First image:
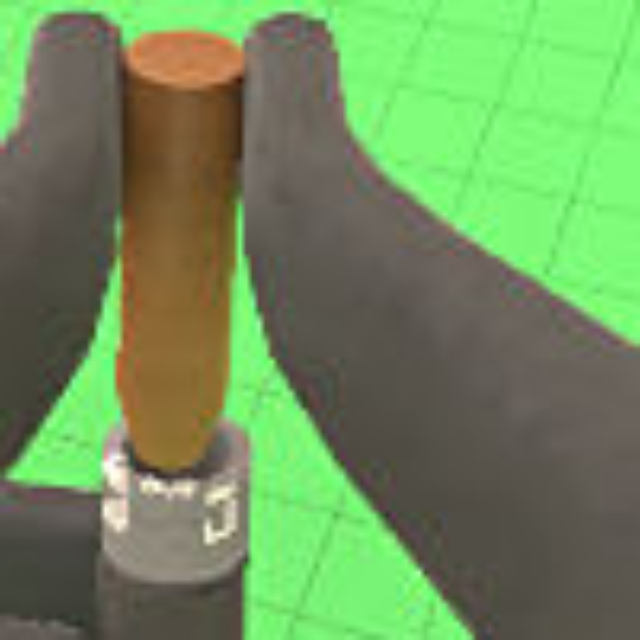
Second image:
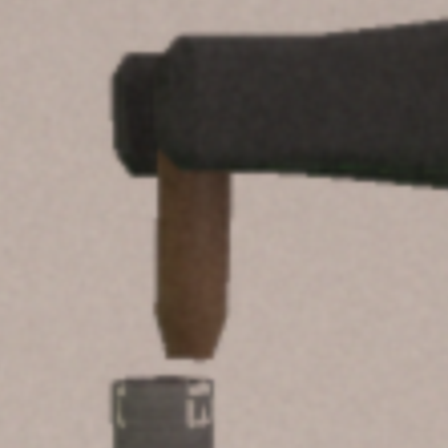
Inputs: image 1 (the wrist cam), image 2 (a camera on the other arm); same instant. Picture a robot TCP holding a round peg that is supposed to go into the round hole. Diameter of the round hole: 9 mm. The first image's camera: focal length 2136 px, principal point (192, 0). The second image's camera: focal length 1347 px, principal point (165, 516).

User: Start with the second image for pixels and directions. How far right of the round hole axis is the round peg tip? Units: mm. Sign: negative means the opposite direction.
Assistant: 3.3
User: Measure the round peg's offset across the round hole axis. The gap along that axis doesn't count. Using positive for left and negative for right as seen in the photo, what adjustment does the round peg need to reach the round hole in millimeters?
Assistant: +3.3 mm
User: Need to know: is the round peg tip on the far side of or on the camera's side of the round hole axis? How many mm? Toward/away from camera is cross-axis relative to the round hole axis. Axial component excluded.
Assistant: 0.7 mm to the far side
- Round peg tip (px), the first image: (170, 446)
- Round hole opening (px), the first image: (177, 449)
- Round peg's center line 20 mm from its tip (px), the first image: (179, 226)
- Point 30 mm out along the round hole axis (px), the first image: (186, 107)
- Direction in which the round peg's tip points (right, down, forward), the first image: [-0.04, 0.90, 0.44]
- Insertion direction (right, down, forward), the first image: [-0.02, 0.92, 0.40]
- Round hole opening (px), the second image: (162, 381)
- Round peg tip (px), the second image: (189, 358)
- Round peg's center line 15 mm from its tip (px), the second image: (193, 227)
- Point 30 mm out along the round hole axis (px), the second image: (157, 113)
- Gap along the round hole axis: 2.5 mm
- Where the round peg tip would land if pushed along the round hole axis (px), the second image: (190, 380)
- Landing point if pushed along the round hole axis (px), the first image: (169, 473)
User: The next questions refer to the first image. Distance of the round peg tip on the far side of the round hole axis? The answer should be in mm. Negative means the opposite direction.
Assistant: -3.3
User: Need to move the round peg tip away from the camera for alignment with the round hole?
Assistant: Yes
